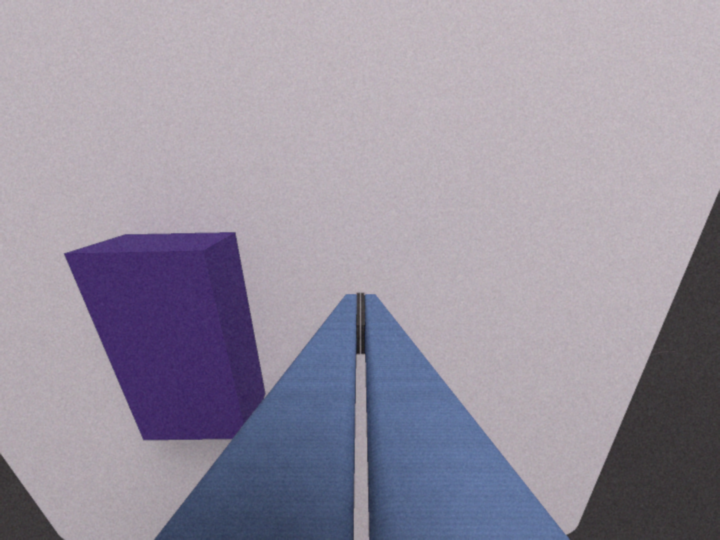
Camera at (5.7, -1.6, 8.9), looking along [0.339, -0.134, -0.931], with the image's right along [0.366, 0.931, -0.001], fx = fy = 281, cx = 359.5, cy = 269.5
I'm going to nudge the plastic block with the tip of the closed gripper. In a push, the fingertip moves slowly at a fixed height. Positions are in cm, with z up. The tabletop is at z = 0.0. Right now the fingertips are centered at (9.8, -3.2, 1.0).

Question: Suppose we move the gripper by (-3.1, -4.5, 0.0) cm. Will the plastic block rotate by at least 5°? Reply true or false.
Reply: true

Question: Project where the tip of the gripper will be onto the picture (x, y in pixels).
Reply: (186, 270)

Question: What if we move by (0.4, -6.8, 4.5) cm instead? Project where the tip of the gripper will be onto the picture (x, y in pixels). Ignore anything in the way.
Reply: (67, 529)

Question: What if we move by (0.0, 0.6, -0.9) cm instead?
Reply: (376, 286)

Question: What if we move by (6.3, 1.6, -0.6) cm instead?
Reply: (453, 414)
